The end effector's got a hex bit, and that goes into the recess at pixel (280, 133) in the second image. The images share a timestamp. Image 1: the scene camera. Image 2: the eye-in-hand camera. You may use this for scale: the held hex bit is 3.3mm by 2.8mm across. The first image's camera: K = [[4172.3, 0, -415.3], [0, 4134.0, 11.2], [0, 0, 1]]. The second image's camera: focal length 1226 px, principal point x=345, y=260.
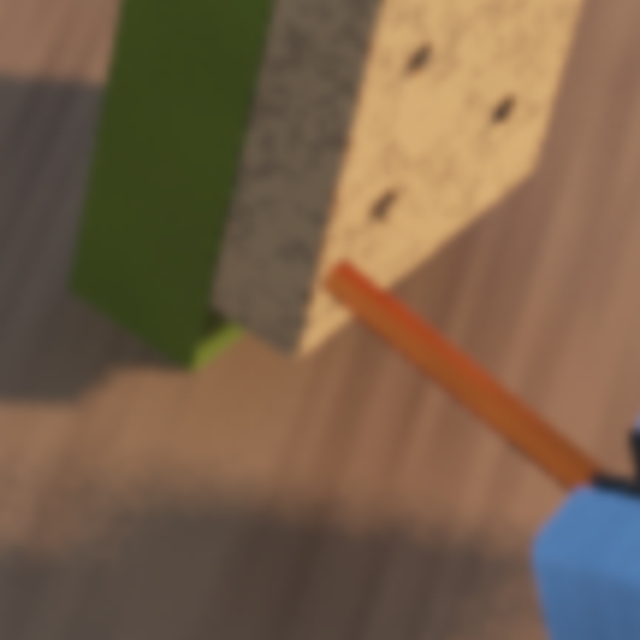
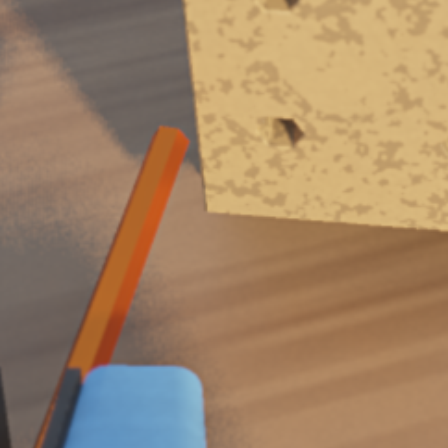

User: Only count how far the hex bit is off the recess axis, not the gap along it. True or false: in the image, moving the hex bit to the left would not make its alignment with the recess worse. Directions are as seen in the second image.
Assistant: False

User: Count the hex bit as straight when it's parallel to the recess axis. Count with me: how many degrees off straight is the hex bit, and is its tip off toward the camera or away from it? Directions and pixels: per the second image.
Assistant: 3 degrees, toward the camera.

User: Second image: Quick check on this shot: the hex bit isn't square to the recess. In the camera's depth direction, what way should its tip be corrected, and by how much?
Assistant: Away from the camera, 3°

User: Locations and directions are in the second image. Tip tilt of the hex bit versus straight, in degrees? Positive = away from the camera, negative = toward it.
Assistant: -3°

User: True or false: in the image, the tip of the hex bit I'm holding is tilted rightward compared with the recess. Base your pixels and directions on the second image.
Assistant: True
